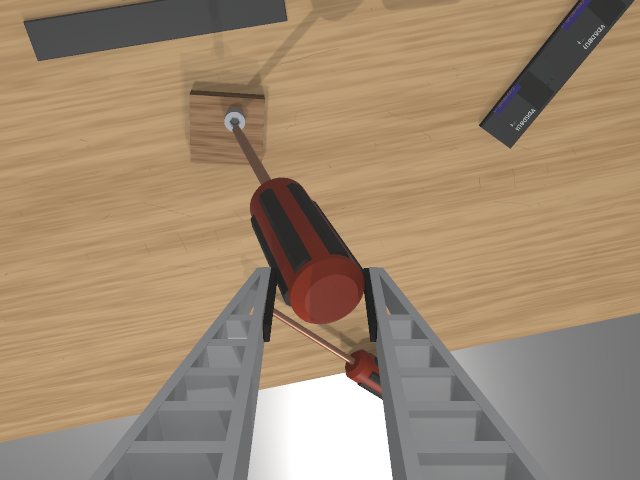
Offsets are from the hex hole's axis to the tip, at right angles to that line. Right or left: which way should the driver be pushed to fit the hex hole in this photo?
It should be pushed to the left.
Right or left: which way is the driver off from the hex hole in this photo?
It's off to the right.
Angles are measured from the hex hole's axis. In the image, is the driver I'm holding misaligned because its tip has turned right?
No
